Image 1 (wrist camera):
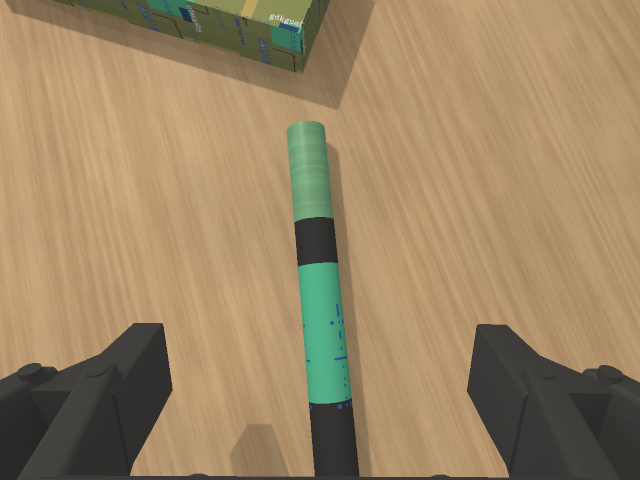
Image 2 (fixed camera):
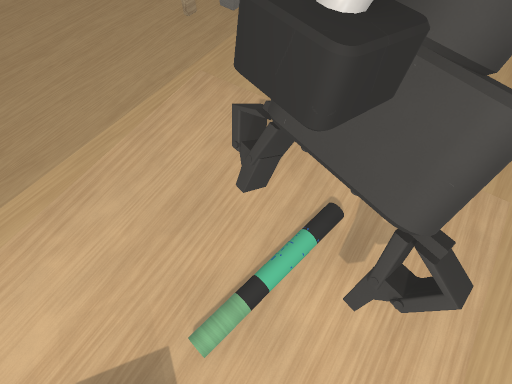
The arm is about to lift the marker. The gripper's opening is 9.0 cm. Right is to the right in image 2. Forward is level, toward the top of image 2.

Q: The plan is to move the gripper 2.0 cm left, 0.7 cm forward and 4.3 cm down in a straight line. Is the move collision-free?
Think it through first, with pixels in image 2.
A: Path of the gripper's tip: (299, 235) to (266, 251)
Height above the table: 4.2 cm to -0.1 cm
After 4.0 cm, a finger hits the table at (323, 290).
Answer: No
